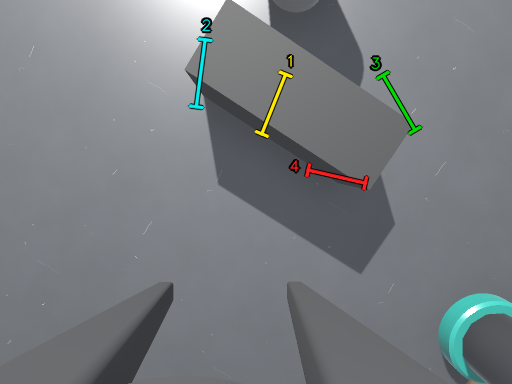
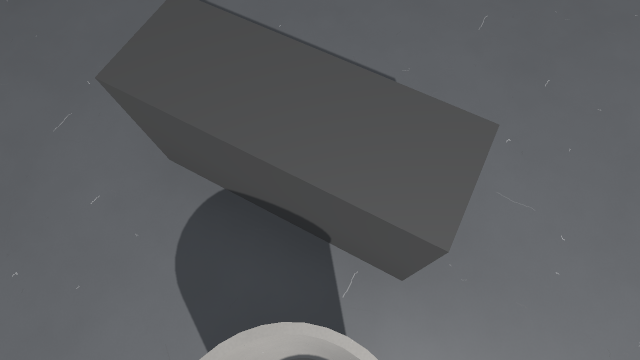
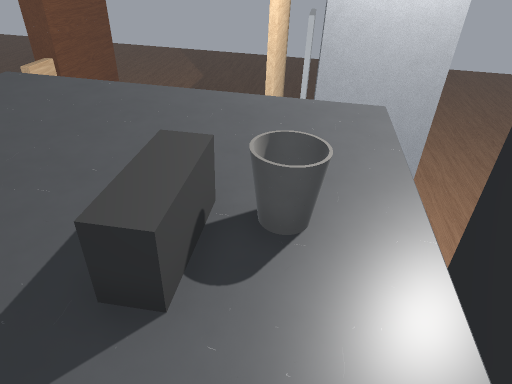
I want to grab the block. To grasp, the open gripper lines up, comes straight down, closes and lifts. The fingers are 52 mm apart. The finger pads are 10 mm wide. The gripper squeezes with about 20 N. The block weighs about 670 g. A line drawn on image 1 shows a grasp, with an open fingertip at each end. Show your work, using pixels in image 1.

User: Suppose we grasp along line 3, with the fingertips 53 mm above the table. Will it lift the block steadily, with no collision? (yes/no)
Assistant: Open fingertips: [382, 75] and [414, 130]
Way in: clear.
Between the pads: nothing. They close 8 mm to the side of it.
Answer: no
